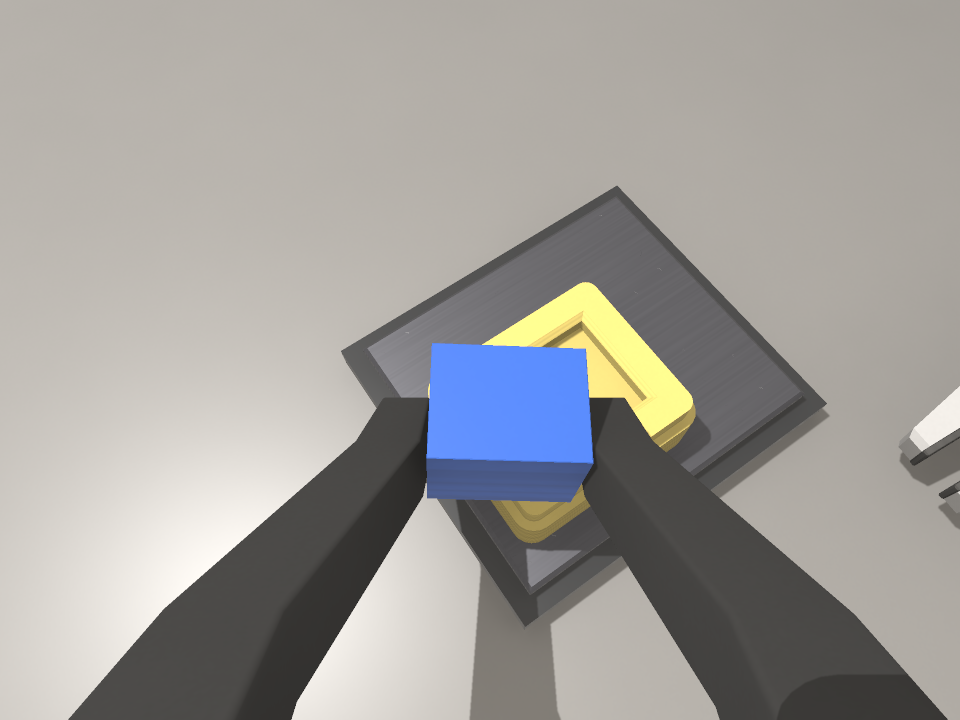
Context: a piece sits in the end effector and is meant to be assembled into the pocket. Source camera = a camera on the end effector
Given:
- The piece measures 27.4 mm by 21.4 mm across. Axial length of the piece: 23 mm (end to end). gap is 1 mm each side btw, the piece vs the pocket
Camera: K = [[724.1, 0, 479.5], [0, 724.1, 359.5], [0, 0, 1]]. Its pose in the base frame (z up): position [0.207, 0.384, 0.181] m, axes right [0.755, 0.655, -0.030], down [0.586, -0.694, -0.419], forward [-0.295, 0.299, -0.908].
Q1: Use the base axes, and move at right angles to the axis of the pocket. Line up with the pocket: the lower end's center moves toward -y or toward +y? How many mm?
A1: +y, 22 mm
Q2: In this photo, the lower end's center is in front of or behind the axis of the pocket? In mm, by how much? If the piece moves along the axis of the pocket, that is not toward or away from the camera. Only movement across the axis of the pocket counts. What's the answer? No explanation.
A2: In front, 18 mm
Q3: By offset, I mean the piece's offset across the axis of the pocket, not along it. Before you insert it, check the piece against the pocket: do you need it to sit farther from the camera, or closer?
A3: Farther
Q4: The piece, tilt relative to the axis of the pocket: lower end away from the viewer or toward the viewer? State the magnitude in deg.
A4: Toward, 3 degrees
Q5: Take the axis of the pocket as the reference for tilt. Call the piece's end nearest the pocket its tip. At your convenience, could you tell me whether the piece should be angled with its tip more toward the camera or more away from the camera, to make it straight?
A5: Away
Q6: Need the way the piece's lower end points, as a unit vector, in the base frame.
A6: [-0.04, -0.10, -0.99]
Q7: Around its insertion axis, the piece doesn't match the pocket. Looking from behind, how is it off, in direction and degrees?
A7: Clockwise by 35°
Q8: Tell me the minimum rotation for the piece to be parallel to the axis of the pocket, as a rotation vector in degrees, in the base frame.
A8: [5, -2, 0]
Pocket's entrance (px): (562, 390)
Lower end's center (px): (499, 447)
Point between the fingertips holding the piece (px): (503, 424)
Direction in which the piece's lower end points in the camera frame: [-0.06, 0.46, 0.89]
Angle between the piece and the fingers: 49 degrees
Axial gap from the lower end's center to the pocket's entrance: 11 mm
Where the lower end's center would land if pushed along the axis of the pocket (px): (499, 463)
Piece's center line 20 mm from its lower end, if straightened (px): (498, 411)
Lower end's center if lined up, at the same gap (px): (566, 369)
